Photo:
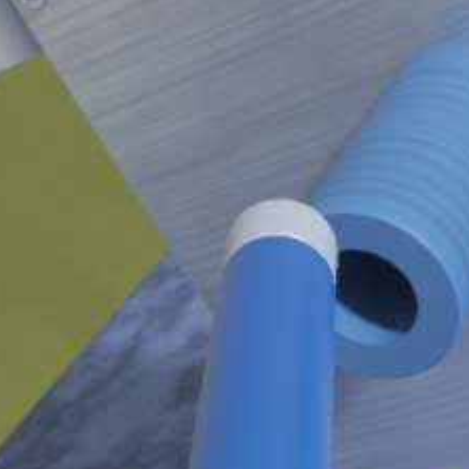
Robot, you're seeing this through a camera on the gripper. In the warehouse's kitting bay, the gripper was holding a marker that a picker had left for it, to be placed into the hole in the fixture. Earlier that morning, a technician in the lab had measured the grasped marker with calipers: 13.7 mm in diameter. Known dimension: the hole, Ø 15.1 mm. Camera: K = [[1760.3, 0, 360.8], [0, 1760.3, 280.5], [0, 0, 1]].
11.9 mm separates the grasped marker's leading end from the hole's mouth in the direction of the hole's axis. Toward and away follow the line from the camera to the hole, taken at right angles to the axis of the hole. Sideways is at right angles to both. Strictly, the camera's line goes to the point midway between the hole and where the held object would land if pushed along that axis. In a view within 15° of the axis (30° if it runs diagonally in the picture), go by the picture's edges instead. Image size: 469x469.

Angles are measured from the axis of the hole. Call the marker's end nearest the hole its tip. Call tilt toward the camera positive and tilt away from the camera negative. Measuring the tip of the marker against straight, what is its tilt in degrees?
-17°
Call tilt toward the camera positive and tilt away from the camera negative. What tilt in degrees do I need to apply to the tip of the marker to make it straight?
+17°
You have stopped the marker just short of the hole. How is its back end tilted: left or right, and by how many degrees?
Right, 12°
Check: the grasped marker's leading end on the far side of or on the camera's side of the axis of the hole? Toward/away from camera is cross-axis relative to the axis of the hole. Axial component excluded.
Camera's side
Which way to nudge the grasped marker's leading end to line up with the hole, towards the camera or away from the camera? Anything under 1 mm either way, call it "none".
Away
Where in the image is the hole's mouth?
x=363, y=297
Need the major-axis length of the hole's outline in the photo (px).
114
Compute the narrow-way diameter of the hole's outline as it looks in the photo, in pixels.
87
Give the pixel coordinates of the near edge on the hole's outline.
x=388, y=260
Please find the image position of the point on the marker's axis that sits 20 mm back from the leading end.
x=274, y=321
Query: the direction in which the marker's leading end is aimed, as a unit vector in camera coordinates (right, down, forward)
[0.00, -0.43, 0.90]
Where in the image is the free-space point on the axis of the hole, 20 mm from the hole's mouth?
x=310, y=387
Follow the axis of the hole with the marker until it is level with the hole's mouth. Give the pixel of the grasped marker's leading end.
x=315, y=198
